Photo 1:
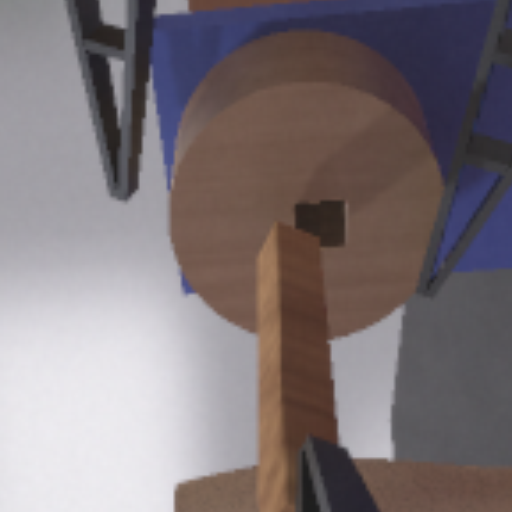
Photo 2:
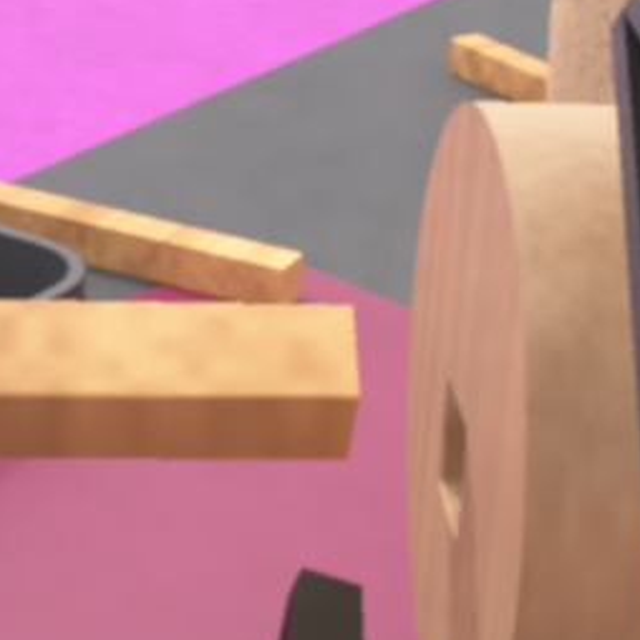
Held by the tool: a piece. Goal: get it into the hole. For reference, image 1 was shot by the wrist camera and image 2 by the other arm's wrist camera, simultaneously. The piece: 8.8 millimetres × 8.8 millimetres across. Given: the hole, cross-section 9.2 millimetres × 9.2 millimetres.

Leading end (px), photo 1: [288, 250]
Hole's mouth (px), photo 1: [321, 225]
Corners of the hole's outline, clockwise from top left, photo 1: [295, 204], [345, 199], [347, 246], [298, 250]
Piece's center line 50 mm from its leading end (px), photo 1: [296, 408]
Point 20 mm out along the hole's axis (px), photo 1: [327, 277]
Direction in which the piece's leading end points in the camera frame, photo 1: [-0.01, -0.63, 0.77]
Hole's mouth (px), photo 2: [451, 457]
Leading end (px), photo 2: [349, 383]
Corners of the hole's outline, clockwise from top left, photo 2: [448, 379], [466, 433], [455, 538], [438, 480]
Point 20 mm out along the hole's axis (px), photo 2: [197, 456]
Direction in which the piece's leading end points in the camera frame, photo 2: [0.99, 0.01, 0.15]
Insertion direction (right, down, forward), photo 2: [0.99, 0.01, 0.15]
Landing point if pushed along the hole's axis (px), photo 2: [459, 384]
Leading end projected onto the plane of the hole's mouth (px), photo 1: [287, 228]
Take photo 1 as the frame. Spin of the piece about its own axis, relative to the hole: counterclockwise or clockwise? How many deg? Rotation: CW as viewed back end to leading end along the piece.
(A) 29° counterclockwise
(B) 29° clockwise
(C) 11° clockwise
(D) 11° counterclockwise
B
